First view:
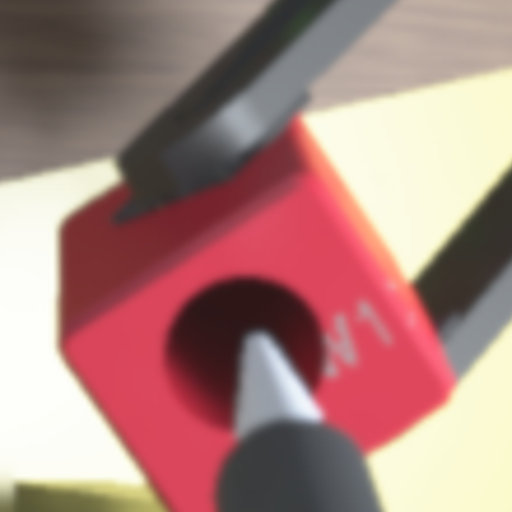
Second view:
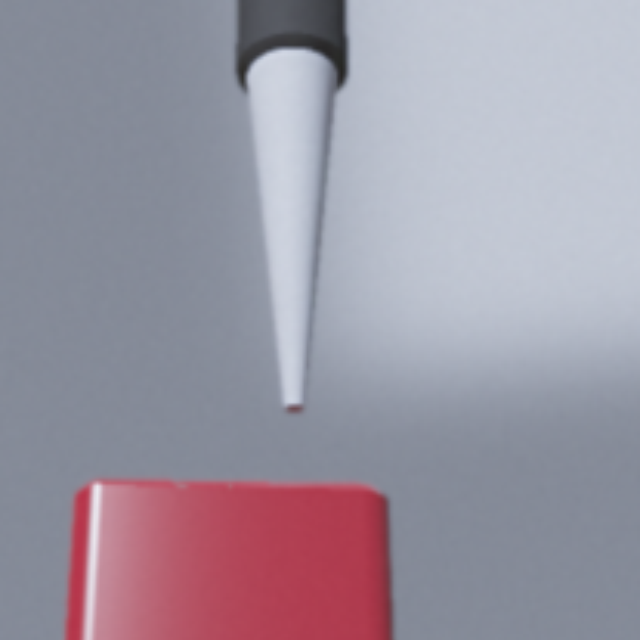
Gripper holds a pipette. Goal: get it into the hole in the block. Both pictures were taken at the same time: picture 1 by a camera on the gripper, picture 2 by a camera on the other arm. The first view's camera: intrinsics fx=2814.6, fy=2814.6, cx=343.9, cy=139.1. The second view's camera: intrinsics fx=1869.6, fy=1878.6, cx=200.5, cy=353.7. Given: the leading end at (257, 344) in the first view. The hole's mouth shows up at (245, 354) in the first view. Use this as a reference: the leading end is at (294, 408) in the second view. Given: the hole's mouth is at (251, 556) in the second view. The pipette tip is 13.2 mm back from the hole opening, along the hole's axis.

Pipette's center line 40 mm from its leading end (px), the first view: (295, 499)
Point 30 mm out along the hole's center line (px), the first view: (269, 459)
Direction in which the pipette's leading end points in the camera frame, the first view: [-0.10, -0.20, 0.98]
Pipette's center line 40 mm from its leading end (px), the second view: (292, 63)
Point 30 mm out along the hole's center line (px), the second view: (253, 269)
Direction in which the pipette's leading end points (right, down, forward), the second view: [-0.02, 0.84, -0.54]
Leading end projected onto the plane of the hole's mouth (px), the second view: (295, 543)
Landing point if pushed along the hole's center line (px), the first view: (247, 304)
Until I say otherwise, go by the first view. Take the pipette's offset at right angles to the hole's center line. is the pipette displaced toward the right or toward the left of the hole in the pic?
toward the right
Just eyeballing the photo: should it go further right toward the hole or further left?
It should go further left.
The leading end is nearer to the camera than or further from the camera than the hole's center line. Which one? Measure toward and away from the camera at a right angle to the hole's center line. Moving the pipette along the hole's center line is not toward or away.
Nearer
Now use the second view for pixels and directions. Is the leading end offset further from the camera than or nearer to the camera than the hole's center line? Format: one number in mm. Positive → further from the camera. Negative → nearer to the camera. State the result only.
-2.5
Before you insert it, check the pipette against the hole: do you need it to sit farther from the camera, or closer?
Farther
